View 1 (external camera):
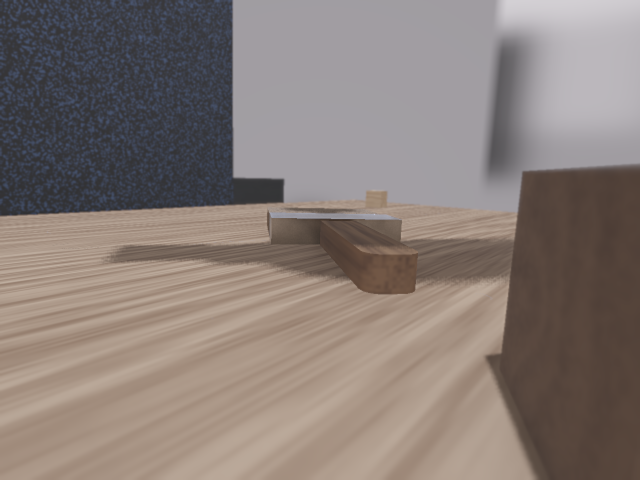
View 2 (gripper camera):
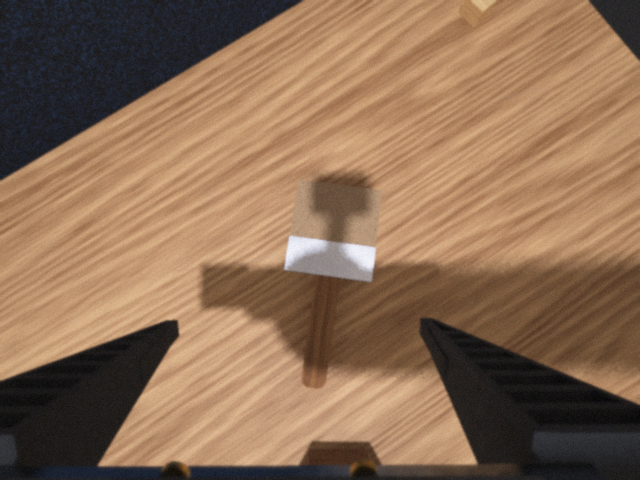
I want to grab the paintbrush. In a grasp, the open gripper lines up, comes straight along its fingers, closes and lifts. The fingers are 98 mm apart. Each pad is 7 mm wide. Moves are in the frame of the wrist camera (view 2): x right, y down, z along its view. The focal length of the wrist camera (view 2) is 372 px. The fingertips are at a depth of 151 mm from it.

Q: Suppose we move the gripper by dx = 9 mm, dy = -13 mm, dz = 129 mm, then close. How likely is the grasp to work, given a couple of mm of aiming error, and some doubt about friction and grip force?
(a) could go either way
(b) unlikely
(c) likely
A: a

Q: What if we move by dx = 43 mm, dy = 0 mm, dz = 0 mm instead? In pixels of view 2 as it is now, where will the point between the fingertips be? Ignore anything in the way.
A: [404, 326]

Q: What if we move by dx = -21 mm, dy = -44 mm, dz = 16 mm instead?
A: [254, 221]

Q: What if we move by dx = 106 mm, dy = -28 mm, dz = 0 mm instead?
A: [560, 256]

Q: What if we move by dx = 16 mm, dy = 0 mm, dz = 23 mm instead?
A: [336, 315]

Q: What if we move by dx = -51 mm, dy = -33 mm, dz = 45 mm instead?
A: [206, 243]

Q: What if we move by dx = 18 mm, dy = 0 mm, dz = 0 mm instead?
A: [344, 326]

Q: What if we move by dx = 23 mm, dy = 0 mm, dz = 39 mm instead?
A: [347, 309]

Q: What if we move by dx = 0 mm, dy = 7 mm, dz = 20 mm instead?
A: [301, 333]
